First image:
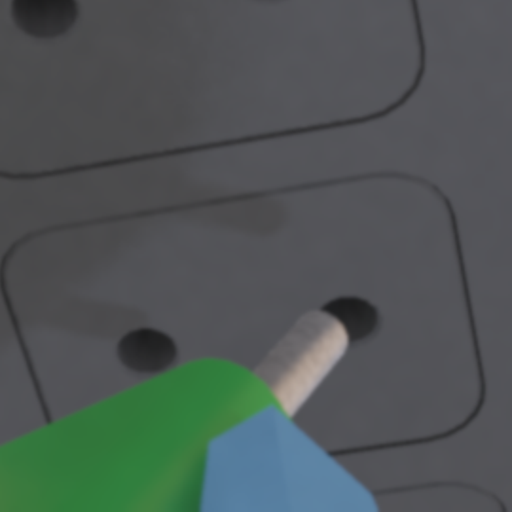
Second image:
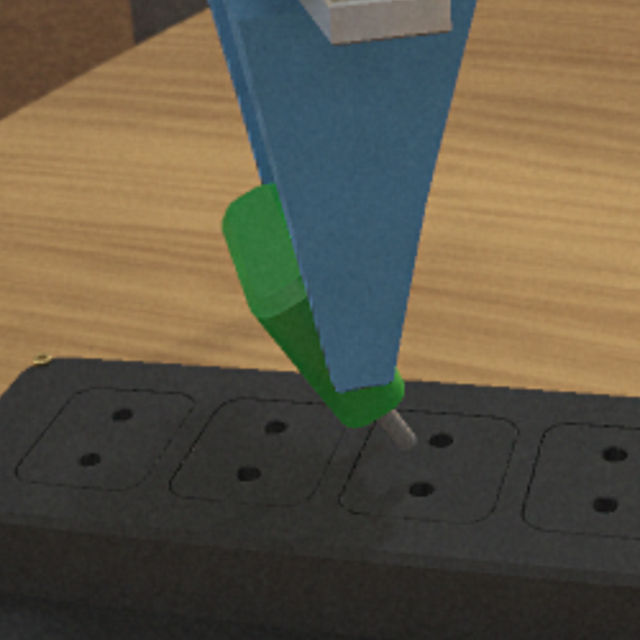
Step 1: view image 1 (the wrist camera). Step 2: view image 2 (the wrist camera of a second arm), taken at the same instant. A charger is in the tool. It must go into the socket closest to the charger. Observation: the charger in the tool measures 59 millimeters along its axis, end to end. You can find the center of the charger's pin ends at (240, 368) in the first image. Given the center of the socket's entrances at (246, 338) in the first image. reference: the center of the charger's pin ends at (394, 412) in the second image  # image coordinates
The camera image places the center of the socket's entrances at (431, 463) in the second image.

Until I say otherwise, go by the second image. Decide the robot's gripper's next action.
Tilt the charger's back end 22° right and 21° farther from the camera, pivoting on its tip. Turn it 28° clockwise, as seen from its back end. Move the charger 7.3 mm right and 2.6 mm closer to the camera. Then slide it straight in.
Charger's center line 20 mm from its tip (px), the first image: (126, 495)
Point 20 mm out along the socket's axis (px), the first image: (254, 504)
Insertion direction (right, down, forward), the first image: [0.03, -0.52, 0.86]
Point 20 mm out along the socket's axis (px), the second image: (426, 384)
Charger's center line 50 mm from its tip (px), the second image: (285, 269)
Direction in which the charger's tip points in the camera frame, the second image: [0.31, 0.50, 0.80]
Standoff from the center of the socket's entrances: 12.0 mm
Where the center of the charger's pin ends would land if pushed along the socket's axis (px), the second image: (397, 458)
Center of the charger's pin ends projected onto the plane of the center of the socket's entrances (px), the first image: (236, 274)
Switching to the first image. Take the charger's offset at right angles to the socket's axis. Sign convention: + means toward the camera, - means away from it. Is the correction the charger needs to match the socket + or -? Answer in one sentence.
The correction is -.
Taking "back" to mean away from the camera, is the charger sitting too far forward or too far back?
too far forward
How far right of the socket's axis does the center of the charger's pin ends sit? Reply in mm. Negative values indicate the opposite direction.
-0.6
